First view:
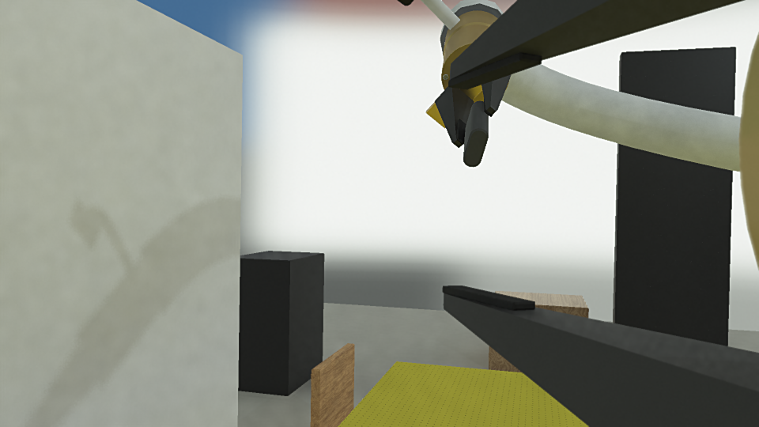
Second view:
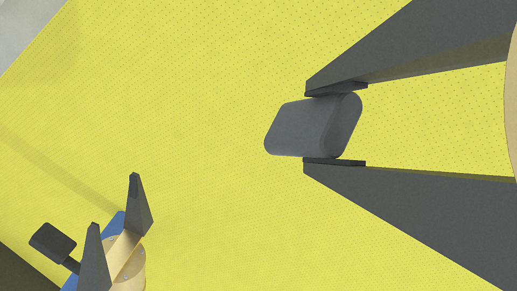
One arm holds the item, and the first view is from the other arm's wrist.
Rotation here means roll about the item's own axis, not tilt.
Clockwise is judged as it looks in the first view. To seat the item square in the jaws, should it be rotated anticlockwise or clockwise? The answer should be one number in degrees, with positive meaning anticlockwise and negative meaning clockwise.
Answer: -28
